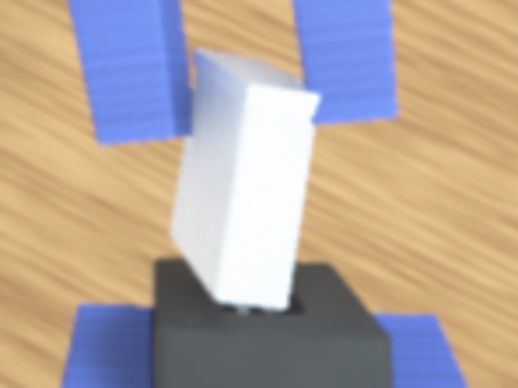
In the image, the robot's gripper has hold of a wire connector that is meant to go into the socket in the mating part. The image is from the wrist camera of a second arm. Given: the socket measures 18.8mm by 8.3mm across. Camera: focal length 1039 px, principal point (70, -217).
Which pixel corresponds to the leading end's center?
(223, 270)
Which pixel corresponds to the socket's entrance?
(255, 290)
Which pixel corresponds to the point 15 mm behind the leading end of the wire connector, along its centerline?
(246, 127)
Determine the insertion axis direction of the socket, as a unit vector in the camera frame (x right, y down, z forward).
[-0.02, 0.97, -0.23]
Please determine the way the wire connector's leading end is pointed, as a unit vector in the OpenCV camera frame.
[-0.18, 0.98, -0.09]
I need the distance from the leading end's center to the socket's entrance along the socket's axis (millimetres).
2.3
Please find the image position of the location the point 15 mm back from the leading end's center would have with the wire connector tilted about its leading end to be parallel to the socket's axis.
(220, 122)
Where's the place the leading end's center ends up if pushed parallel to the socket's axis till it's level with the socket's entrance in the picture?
(223, 294)
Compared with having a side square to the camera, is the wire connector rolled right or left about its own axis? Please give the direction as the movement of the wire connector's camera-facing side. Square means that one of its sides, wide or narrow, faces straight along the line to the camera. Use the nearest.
right
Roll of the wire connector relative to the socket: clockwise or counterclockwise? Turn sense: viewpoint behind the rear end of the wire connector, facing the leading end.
counterclockwise
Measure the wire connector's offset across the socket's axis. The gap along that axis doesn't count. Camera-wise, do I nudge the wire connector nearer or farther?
farther
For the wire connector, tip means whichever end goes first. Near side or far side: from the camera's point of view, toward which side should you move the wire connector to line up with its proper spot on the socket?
Far side
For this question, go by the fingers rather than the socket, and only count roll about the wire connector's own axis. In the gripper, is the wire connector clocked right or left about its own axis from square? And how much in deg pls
24° right
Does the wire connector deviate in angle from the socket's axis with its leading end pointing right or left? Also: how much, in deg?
10° left
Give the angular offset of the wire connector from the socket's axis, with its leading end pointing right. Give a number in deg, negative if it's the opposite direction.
-10
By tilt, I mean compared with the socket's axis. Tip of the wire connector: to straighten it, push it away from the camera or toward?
Toward
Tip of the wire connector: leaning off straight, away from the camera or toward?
Away
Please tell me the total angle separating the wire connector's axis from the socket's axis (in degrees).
12
